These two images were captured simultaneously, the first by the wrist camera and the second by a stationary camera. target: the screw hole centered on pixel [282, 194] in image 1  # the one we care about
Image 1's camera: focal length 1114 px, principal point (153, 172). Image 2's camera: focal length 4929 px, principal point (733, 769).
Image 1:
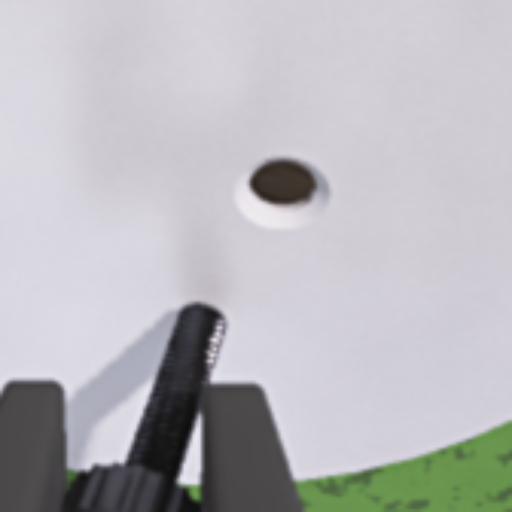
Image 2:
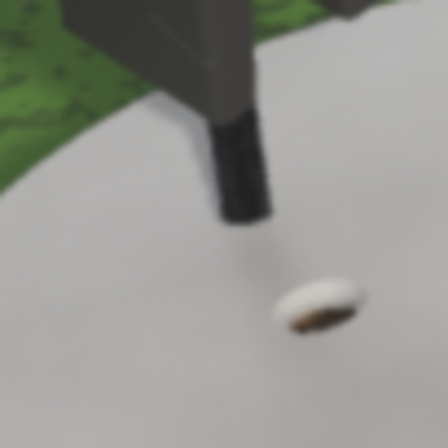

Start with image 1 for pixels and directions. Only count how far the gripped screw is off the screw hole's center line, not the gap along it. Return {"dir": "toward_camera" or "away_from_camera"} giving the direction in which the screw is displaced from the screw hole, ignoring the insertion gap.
{"dir": "away_from_camera"}
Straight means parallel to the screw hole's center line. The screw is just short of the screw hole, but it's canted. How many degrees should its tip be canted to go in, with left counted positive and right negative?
+11°
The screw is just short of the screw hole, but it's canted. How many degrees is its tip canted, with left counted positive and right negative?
-11°
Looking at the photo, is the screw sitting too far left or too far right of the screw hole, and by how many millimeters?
Too far left, 8.1 mm
